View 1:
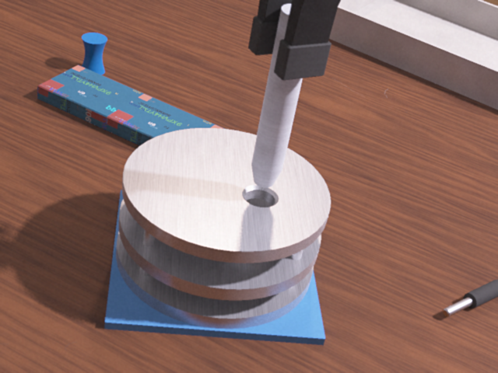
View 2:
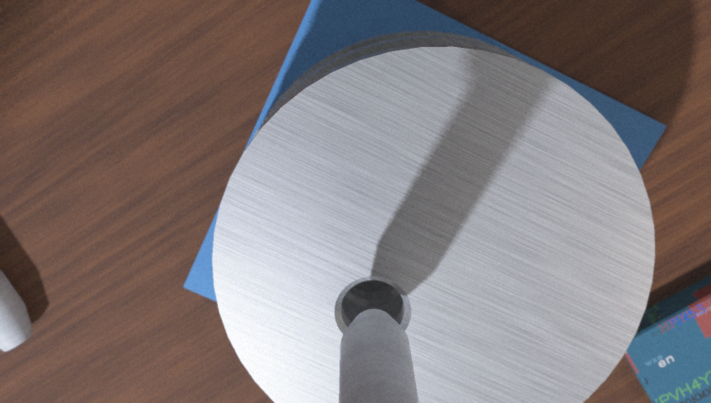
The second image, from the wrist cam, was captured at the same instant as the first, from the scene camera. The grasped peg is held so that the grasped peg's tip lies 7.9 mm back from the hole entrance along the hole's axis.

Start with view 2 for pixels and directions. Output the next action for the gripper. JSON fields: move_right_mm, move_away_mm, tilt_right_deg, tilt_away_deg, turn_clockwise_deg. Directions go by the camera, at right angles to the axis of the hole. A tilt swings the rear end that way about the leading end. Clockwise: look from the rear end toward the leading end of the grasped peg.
{"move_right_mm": 0.0, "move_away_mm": -0.1, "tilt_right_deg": 0, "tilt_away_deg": 0, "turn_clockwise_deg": 0}
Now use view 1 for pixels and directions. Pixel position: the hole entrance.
[260, 196]
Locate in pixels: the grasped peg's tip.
[263, 181]
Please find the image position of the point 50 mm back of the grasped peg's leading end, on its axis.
[284, 80]
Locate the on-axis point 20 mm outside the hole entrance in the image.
[268, 158]
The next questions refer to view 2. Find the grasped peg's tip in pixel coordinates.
[373, 329]
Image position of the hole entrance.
[372, 312]
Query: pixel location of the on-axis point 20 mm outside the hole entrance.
[375, 356]
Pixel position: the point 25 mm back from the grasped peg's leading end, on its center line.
[377, 393]
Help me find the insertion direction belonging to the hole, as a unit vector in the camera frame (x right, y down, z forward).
[0.01, -0.29, 0.96]
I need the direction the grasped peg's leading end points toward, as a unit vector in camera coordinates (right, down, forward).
[0.00, -0.29, 0.96]
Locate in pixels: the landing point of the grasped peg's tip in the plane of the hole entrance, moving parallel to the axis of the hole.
[372, 312]
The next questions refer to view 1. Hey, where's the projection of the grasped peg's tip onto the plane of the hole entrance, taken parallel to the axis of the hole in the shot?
[260, 196]
